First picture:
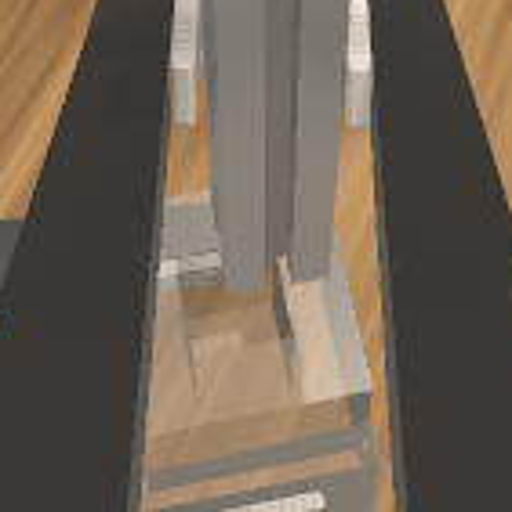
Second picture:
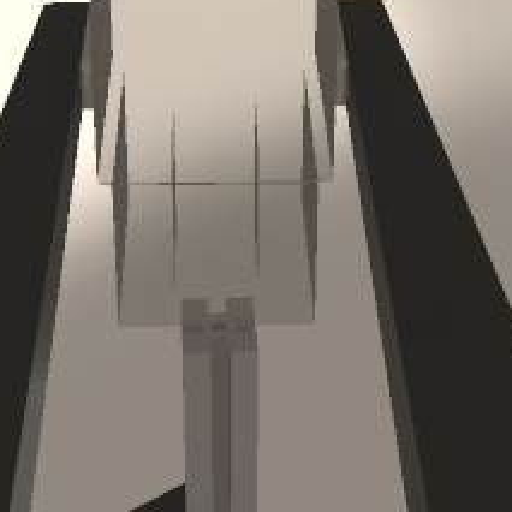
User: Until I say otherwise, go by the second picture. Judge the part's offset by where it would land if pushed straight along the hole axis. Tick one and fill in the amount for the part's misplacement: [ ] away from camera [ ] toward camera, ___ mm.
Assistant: Away from camera, 3.7 mm
